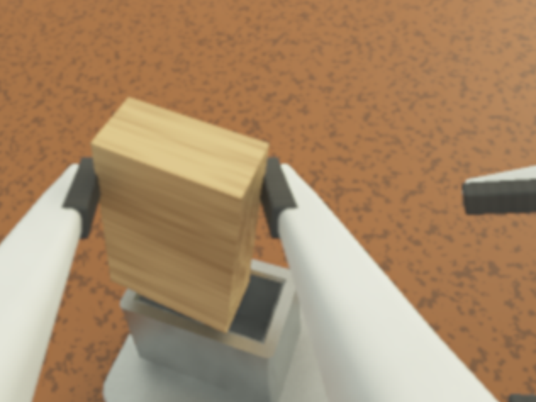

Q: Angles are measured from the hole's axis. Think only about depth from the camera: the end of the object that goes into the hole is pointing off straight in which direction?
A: Away from the camera

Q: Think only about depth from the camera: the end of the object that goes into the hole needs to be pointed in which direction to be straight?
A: Toward the camera

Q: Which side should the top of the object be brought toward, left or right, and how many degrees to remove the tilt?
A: Left, 7°

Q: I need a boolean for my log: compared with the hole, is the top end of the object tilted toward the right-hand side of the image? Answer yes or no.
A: yes

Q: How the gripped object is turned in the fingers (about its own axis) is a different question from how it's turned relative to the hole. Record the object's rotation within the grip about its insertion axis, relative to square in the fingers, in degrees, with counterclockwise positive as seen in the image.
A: -26°

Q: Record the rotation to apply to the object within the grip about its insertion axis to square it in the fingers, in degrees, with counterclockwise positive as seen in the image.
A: +26°

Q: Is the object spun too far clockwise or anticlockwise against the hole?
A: clockwise

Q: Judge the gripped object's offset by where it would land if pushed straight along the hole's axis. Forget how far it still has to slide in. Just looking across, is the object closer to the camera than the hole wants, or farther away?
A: farther away

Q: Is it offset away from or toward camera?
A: Away

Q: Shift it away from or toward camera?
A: Toward

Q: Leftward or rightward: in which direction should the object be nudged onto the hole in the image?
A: Rightward

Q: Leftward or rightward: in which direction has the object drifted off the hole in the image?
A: Leftward
